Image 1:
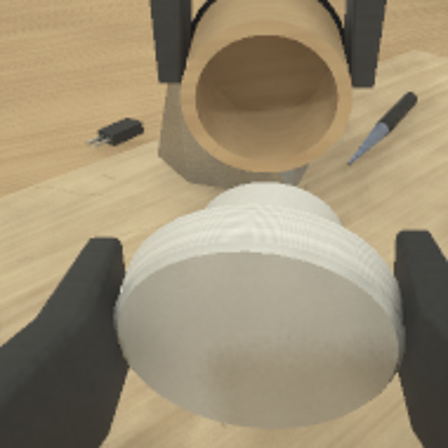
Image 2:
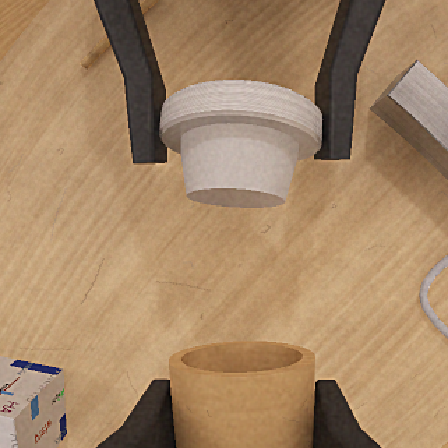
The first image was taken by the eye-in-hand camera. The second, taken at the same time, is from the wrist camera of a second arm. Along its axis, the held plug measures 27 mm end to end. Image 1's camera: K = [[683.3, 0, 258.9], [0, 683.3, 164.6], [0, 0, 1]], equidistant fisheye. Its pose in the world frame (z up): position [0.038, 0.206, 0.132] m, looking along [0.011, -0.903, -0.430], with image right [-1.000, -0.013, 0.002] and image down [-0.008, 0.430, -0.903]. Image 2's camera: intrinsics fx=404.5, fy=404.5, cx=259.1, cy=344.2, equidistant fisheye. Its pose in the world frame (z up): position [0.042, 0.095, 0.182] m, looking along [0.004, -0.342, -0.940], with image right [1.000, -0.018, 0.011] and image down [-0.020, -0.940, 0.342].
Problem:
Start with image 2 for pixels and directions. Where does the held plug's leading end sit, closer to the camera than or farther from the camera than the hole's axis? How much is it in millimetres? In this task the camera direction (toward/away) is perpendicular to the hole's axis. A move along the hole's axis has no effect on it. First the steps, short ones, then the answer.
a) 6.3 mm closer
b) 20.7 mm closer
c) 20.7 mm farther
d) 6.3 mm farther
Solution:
Image 2: leading end at (235, 199), hole at (241, 355)
Image 1: leading end at (270, 241), hole at (266, 101)
Let g be the gap along the axis, d the offset away from image 2's camera, and s the offset to the right in image 2
s ≈ -0.7 mm
In image 2 it looks 44.6 mm out along the axis: 0.97 g + 0.24 d = 44.6
In image 1 it looks 26.4 mm out along the axis: 0.47 g + 0.88 d + 0.04 s = 26.4
Solving: g = 44.4 mm, d = 6.3 mm
So: d
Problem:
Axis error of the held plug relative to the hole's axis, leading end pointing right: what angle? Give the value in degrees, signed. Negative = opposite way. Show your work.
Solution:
Leading end at (235, 199)
20 mm back along its center line: (240, 134)
If it were straight, that would be at (234, 133)
The difference has a component of 5.9 px right
At about 3.44 px/mm, that's 5.9 / 3.44 = 1.7 mm
Its rear end leans asin(1.7 / 20) = 5° that way, so its leading end points left
So: -5
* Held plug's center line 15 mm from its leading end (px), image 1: (262, 300)
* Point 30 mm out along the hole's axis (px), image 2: (239, 247)
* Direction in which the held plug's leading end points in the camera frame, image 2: [-0.06, 0.98, 0.16]
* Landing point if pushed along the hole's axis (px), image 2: (239, 350)
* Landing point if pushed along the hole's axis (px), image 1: (270, 123)
